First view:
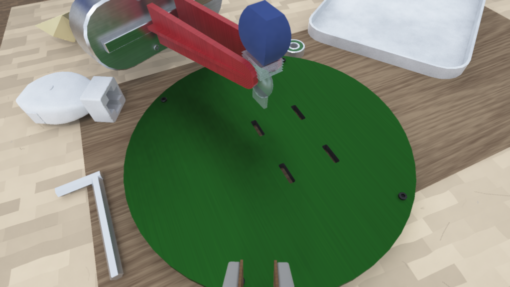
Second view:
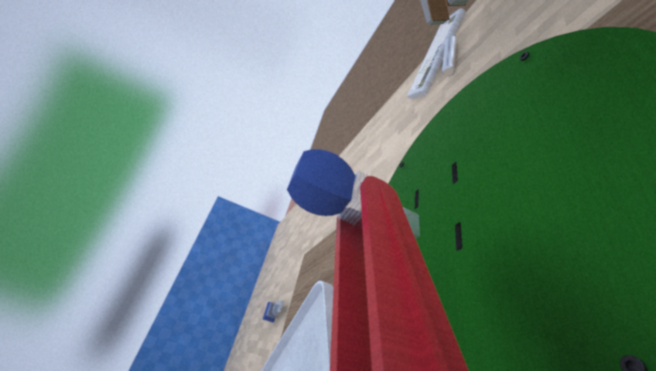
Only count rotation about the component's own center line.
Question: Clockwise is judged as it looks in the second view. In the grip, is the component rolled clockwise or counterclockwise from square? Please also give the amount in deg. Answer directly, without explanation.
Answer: 11° clockwise

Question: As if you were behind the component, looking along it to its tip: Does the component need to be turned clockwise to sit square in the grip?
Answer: No

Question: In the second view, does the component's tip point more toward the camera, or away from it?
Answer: Away

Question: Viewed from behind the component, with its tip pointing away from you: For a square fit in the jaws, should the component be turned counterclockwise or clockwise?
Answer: Counterclockwise

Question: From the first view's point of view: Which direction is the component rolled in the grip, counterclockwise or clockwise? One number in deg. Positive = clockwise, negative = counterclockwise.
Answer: 11
